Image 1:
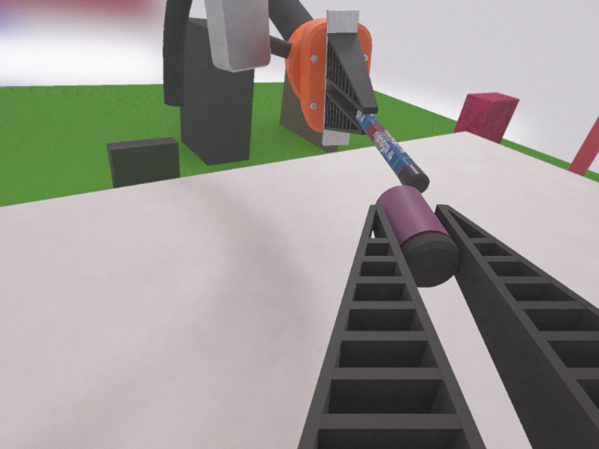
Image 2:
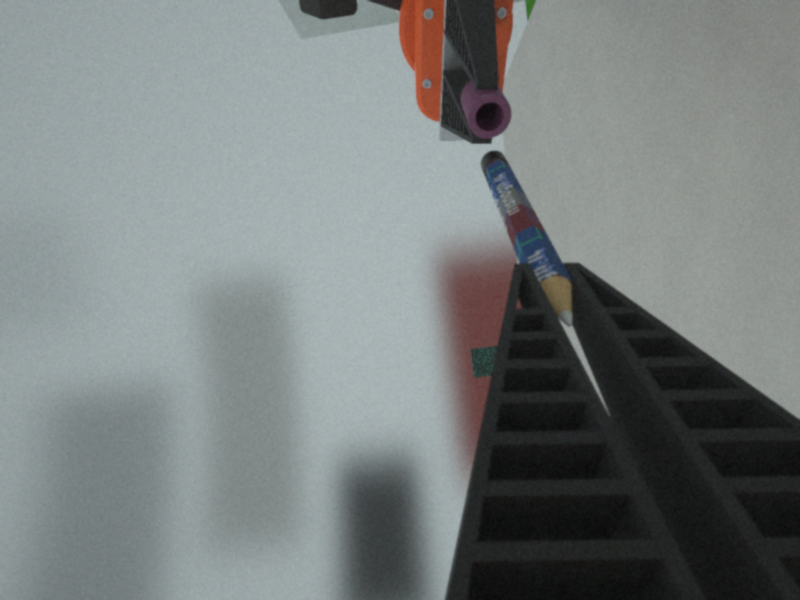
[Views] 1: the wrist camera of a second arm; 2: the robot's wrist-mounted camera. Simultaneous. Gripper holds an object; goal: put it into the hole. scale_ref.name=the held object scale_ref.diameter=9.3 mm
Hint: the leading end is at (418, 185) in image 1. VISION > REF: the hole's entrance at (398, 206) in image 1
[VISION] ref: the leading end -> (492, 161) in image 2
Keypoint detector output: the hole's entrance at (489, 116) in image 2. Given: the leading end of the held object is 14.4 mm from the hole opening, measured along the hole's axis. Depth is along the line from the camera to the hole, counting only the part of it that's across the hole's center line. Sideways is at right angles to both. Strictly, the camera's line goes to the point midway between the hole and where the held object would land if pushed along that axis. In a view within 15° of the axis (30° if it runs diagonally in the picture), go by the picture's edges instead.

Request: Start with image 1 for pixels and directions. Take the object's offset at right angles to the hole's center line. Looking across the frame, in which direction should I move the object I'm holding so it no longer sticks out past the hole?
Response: To the left.
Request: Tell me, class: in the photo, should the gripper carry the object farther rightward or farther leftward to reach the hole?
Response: It should carry it farther leftward.
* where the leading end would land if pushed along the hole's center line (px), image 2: (487, 147)
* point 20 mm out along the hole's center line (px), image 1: (383, 179)
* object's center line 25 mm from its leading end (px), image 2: (505, 188)
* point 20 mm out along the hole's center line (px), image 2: (497, 134)
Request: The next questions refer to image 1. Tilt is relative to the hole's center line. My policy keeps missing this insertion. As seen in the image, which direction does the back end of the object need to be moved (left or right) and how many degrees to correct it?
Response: Right, 2 degrees
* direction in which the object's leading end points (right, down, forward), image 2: [-0.01, -0.58, 0.82]
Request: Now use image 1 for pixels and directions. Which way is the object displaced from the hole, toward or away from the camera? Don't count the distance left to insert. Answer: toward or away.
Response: away
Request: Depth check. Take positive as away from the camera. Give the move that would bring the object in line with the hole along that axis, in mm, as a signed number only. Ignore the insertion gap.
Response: -7.0
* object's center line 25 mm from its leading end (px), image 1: (397, 158)
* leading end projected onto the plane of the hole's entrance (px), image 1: (432, 206)
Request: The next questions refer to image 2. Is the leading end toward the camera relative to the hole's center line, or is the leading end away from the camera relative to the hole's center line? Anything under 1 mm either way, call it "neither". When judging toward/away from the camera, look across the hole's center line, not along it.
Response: away
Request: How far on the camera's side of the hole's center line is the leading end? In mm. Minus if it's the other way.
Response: -10.6
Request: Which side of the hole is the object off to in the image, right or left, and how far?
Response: Left, 5.1 mm
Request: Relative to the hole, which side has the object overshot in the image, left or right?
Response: Left
